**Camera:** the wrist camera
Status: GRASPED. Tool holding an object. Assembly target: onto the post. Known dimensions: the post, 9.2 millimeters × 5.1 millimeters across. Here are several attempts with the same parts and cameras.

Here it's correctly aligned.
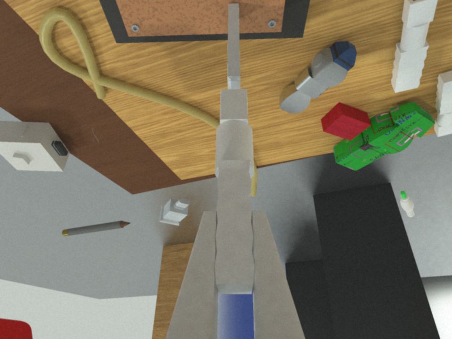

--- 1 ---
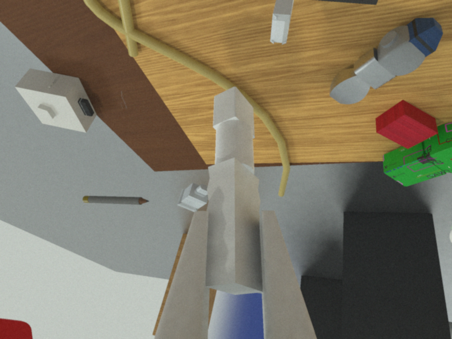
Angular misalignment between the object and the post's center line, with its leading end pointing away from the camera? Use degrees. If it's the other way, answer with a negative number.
2
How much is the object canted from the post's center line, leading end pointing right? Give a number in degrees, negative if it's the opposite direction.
-12
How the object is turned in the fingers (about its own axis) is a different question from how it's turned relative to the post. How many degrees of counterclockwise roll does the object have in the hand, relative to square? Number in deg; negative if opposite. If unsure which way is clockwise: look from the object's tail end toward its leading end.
31
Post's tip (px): (279, 31)
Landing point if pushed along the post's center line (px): (235, 97)

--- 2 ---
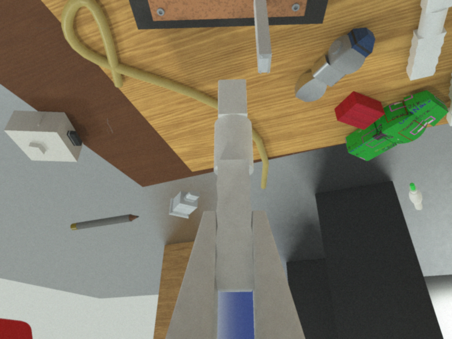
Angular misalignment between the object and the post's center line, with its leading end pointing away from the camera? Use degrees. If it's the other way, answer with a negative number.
-7
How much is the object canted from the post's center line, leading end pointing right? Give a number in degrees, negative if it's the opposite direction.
0
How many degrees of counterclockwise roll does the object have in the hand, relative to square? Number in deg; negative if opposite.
0
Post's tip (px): (264, 65)
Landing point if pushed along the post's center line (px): (232, 60)
